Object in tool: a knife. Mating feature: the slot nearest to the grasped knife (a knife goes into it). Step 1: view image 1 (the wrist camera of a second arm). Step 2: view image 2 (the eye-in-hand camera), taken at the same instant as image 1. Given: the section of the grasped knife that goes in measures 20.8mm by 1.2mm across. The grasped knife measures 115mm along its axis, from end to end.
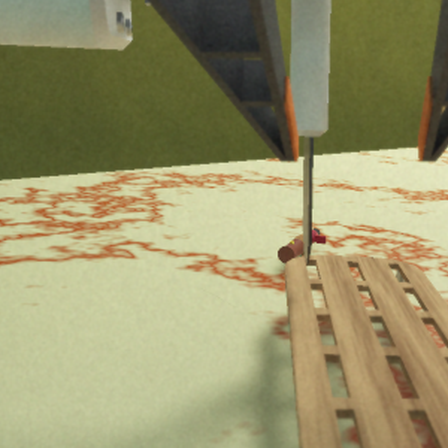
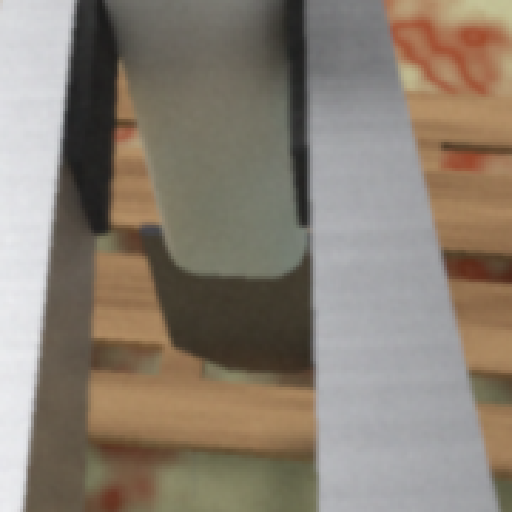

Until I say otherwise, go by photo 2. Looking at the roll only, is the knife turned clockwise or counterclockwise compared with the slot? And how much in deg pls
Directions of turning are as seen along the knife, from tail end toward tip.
Counterclockwise, 2°
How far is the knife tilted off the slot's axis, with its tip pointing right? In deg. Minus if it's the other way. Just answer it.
0
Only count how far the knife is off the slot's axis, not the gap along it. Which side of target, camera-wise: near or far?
Near.
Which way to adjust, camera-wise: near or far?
Far.
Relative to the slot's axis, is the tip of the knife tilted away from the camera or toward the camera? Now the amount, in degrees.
Away, 2°
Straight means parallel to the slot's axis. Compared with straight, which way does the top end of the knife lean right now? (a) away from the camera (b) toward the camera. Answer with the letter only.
b
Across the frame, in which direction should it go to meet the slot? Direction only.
right
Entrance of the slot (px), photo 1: (318, 295)
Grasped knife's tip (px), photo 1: (306, 260)
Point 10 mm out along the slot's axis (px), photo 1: (320, 266)
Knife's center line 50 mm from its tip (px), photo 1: (309, 101)
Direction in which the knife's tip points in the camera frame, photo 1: [-0.04, 0.94, 0.34]
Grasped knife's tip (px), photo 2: (262, 370)
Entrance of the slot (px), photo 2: (294, 371)
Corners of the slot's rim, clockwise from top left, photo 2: (205, 347), (387, 362), (385, 395), (200, 379)
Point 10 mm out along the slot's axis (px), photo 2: (290, 339)
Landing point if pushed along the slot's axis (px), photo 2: (266, 403)
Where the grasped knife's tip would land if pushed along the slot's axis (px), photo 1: (304, 291)
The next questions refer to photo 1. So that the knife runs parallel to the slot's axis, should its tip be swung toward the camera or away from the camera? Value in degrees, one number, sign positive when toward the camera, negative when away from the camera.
0
